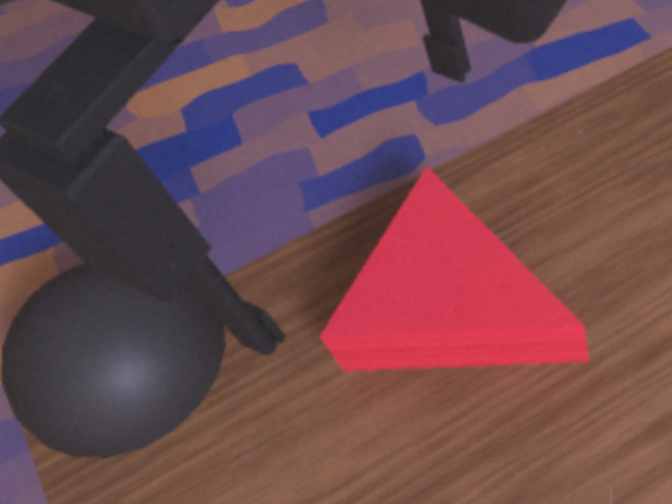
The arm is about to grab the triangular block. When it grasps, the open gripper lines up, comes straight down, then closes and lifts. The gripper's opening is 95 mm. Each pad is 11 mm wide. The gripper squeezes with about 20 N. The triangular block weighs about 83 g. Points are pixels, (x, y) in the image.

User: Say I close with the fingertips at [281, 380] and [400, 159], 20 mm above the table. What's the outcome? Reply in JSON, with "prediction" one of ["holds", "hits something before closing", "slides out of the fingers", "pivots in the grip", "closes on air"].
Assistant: {"prediction": "closes on air"}
